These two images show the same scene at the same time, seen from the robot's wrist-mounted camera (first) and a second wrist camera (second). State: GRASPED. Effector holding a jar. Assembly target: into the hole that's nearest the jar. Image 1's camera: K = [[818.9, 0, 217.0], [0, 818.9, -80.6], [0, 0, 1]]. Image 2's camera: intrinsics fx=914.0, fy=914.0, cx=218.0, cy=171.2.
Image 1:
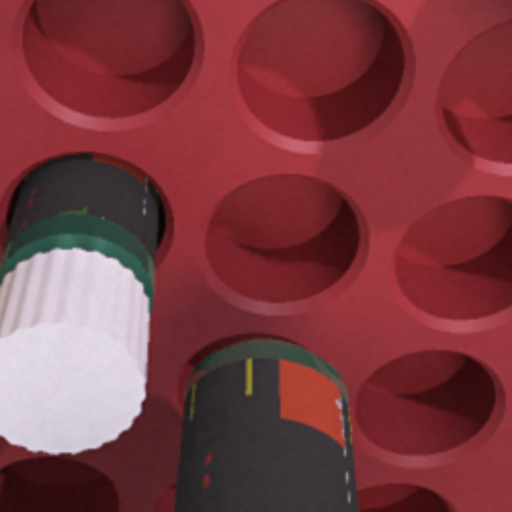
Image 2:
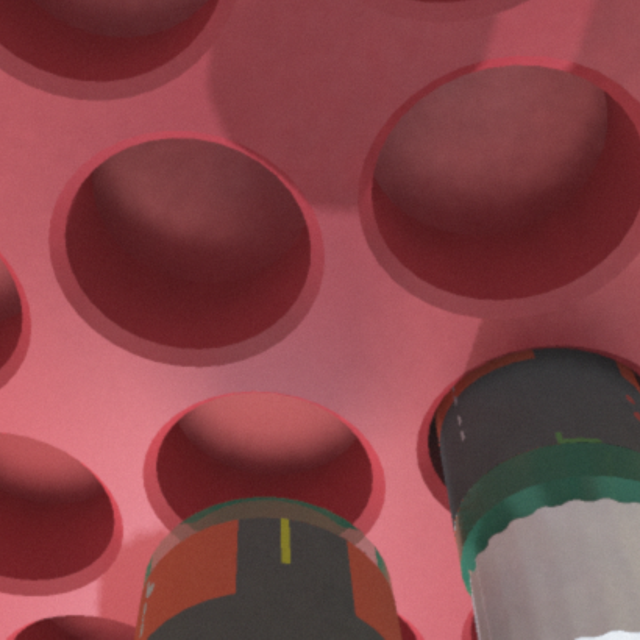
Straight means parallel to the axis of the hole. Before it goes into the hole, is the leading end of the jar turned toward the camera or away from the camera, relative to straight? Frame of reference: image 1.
toward
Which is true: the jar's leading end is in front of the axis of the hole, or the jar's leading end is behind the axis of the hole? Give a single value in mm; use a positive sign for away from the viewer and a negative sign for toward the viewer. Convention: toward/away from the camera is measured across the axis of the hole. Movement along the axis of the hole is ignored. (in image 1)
6.0
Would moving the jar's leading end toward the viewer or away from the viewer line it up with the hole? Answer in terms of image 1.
Toward
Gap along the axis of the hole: 18.3 mm
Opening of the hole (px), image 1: (283,247)
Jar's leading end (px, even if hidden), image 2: (267,580)
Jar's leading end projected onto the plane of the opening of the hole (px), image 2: (275,432)
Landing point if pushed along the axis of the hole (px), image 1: (254,282)
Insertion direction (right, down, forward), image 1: [-0.04, -0.33, 0.94]
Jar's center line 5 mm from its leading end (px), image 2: (267,626)
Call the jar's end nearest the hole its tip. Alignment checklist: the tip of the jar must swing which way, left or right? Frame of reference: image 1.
left
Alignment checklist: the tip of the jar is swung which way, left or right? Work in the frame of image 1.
right
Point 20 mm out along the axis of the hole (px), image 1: (301,355)
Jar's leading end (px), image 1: (266,384)
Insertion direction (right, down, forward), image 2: [0.10, -0.46, 0.88]
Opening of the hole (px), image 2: (262,486)
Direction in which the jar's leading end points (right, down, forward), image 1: [0.05, -0.41, 0.91]
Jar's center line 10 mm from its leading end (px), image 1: (266,459)
